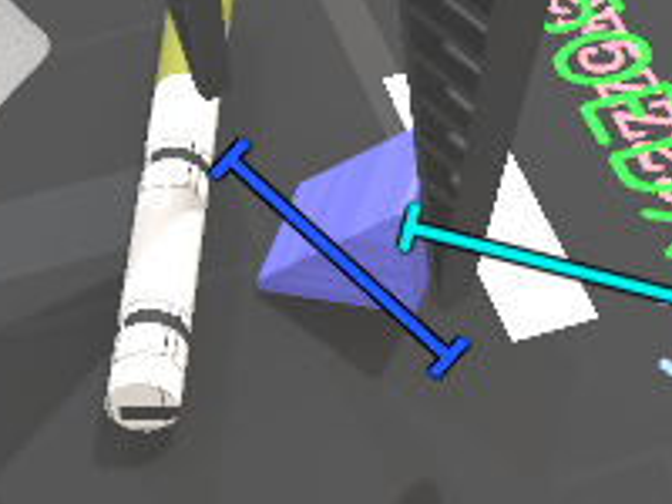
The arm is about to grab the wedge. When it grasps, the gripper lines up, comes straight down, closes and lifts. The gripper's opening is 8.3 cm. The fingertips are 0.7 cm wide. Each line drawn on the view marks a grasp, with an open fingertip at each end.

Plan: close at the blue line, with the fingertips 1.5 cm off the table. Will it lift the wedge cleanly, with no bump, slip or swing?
No
